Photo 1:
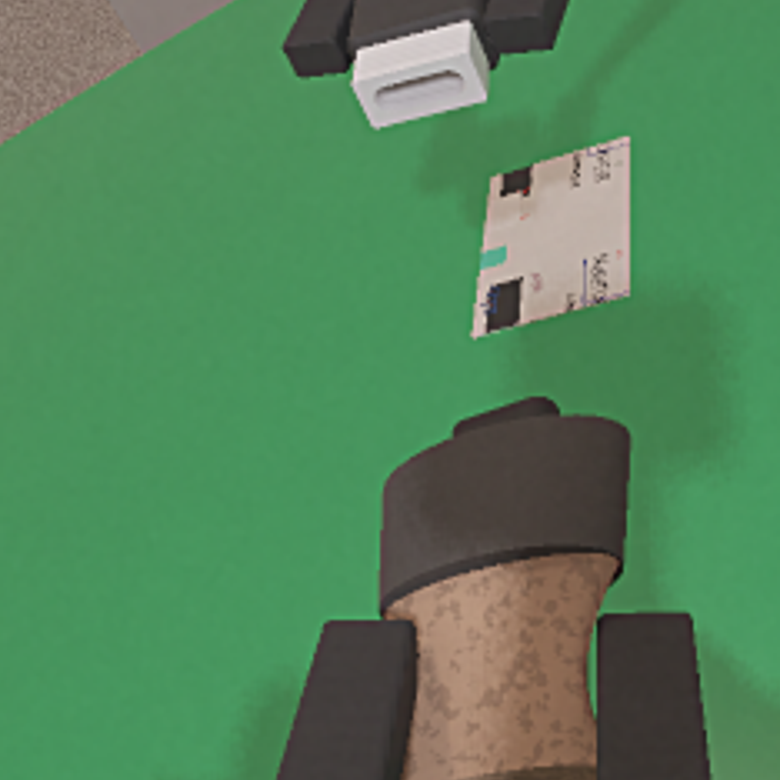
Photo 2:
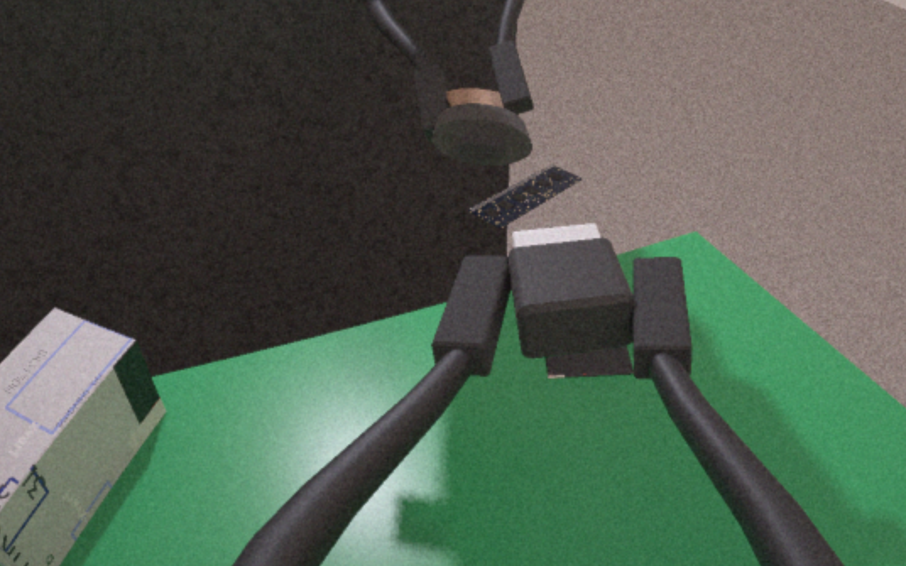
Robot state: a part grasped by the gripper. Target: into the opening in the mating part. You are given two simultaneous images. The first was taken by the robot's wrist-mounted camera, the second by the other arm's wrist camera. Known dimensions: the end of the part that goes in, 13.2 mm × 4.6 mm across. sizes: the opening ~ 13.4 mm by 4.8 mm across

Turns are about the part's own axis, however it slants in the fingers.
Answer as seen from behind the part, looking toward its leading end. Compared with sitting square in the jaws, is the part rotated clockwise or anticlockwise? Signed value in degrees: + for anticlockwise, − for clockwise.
+26
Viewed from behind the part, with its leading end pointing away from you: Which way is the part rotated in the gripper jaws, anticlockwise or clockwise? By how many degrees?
anticlockwise, 26 degrees
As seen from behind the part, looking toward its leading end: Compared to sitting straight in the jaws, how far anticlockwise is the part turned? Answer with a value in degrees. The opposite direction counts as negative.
+26
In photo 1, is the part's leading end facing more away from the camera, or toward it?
away
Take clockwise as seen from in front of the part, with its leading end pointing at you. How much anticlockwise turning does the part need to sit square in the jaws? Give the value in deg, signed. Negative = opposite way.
+26
